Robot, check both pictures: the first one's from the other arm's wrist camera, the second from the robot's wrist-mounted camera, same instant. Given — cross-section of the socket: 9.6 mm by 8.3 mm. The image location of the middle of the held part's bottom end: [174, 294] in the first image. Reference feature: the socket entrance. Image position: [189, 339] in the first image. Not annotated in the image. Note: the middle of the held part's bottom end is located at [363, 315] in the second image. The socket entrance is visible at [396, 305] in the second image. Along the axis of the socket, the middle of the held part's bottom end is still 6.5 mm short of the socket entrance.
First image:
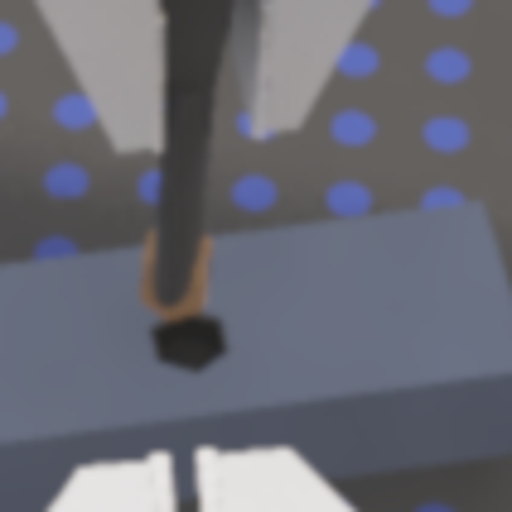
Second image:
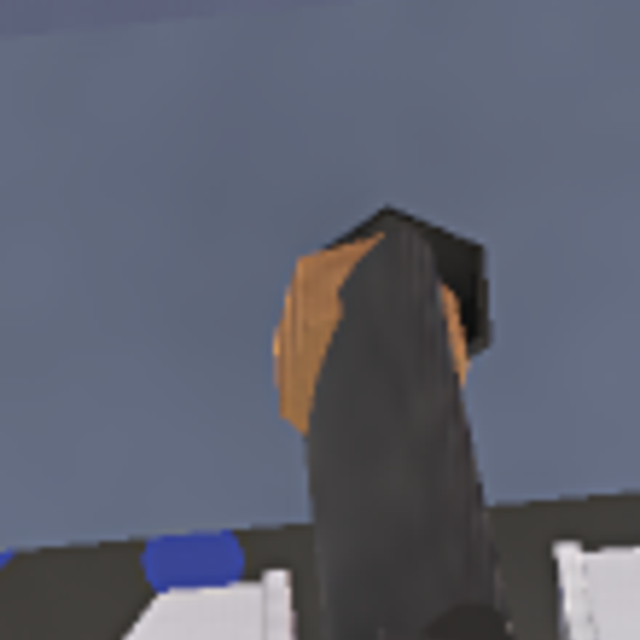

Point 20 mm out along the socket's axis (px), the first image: [193, 240]
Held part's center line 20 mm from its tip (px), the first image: [182, 188]
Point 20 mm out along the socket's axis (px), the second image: [412, 483]
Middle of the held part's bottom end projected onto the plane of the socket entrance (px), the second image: [359, 262]
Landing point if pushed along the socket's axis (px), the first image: [173, 325]
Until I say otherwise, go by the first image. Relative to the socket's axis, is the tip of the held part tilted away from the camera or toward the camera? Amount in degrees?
Toward, 1°
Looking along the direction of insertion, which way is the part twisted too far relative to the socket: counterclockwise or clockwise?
clockwise
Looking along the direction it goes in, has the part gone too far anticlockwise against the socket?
No
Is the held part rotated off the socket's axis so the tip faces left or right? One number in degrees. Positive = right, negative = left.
-2
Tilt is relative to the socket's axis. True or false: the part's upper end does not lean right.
false
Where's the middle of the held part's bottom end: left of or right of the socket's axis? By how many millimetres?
Left, 2.1 mm
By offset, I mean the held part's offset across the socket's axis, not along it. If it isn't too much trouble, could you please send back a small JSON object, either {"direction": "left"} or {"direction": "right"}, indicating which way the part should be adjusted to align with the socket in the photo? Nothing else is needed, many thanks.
{"direction": "right"}
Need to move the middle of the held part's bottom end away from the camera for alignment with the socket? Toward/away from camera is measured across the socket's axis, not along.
No
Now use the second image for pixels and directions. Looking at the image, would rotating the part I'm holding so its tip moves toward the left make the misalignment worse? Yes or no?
Yes
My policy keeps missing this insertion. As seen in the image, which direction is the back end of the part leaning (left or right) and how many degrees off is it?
Right, 2 degrees
